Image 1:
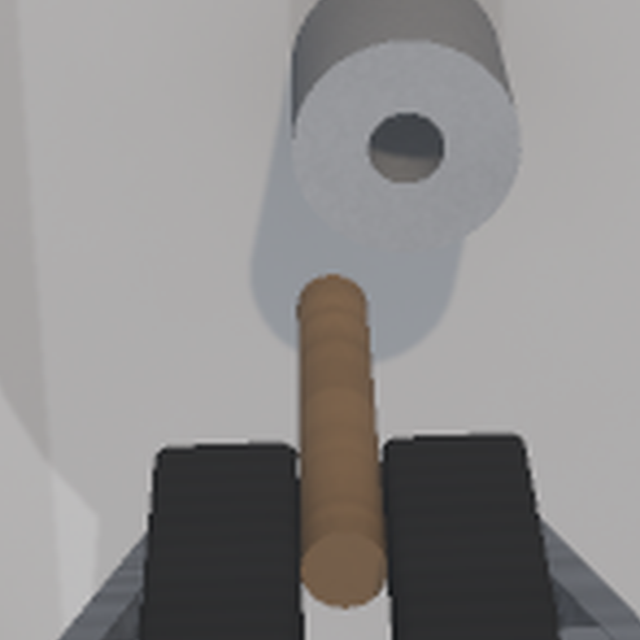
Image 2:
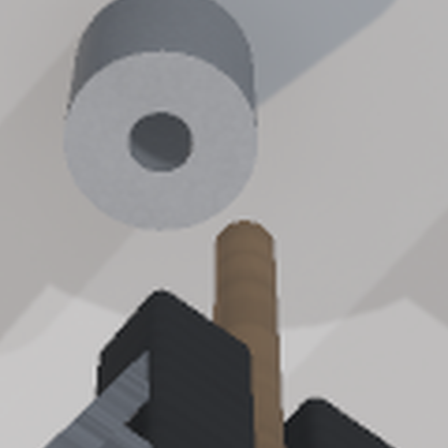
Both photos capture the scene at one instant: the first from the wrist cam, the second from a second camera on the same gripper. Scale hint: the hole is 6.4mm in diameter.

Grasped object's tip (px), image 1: (332, 307)
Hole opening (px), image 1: (406, 148)
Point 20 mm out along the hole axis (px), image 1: (419, 247)
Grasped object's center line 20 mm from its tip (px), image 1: (338, 430)
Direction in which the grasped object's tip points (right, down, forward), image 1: [0.03, -0.36, 0.93]
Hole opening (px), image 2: (160, 142)
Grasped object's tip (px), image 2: (244, 247)
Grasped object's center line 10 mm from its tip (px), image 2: (245, 301)
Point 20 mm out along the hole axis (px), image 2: (156, 229)
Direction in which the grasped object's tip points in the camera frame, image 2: [0.04, -0.39, 0.92]
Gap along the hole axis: 21 mm
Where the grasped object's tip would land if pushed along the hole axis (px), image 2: (240, 152)
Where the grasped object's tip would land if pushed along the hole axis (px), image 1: (327, 195)

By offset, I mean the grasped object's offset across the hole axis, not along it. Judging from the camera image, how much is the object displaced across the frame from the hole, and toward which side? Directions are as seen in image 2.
8 mm toward the right

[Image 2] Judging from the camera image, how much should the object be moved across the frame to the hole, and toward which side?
8 mm toward the left

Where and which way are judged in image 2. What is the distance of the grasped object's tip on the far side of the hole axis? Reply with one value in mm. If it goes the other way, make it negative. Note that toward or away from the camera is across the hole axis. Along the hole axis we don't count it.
1

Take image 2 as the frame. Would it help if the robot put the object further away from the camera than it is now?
No

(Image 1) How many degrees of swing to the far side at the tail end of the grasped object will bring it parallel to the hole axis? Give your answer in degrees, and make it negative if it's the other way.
1

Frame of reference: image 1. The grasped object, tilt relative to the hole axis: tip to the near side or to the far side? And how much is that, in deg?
1 degree to the far side
